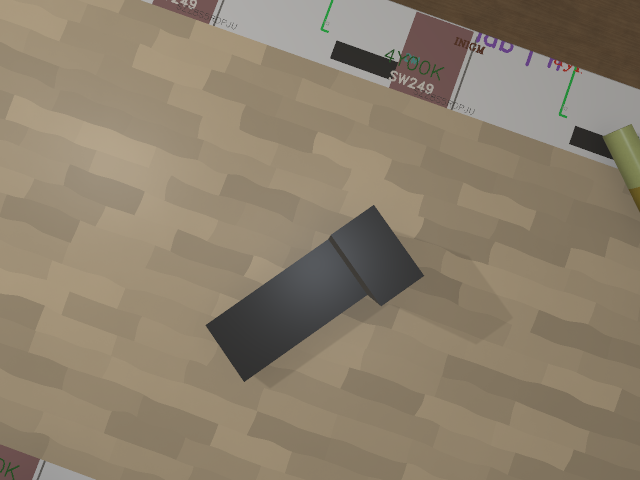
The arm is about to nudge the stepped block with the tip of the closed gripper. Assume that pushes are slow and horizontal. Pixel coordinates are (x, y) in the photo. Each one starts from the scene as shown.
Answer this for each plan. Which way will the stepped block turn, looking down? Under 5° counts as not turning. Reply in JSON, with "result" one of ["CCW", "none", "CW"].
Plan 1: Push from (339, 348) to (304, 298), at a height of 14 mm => {"result": "CW"}
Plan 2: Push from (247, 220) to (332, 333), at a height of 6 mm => {"result": "CCW"}
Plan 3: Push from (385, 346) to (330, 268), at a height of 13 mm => {"result": "CCW"}
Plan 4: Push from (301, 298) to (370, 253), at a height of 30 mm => {"result": "none"}
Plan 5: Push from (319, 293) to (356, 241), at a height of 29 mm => {"result": "none"}
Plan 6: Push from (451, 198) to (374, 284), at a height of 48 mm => {"result": "CW"}
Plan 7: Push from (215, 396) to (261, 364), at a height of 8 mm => {"result": "none"}
